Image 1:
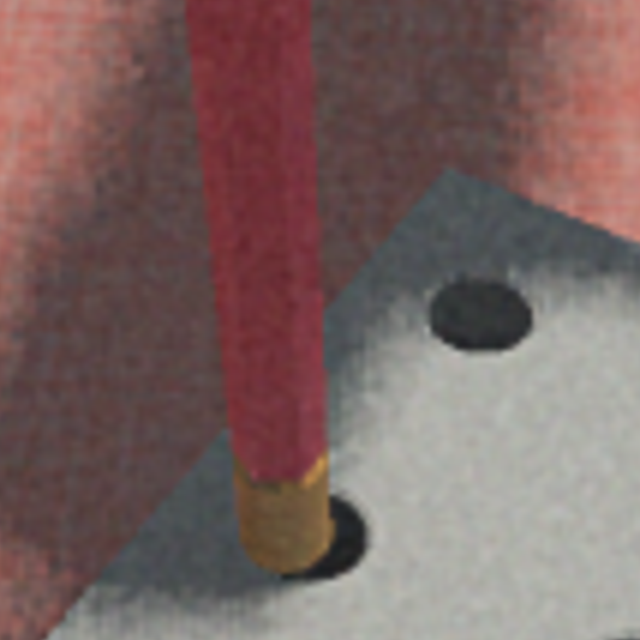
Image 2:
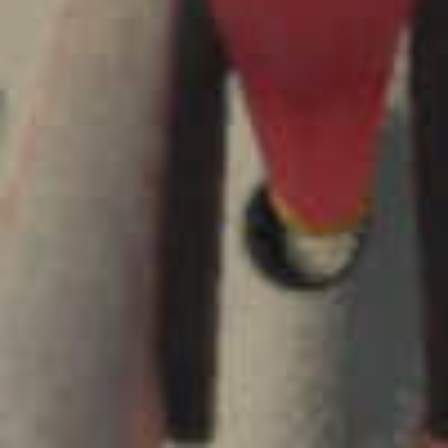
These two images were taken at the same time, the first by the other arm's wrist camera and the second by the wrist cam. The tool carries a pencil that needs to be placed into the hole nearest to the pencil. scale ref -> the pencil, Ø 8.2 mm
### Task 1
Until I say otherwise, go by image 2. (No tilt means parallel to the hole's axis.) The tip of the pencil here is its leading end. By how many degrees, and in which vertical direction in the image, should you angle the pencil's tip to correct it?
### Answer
4° up

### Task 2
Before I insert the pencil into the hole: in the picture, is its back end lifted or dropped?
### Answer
Lifted

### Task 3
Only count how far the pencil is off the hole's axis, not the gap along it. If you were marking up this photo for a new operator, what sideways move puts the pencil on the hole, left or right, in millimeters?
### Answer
Left, 1.3 mm

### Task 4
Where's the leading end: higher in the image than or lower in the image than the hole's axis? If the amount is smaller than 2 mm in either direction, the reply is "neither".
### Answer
higher

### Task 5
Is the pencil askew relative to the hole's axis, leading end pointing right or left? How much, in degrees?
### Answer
0°
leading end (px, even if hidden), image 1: (286, 541)
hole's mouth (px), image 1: (309, 531)
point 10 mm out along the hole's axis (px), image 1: (308, 458)
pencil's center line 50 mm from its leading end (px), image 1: (255, 117)
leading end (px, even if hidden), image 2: (320, 191)
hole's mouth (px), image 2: (304, 227)
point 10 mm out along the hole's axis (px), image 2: (303, 227)
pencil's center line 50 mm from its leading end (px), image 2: (320, 116)
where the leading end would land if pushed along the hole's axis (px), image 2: (320, 191)
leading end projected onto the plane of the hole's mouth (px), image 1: (286, 553)
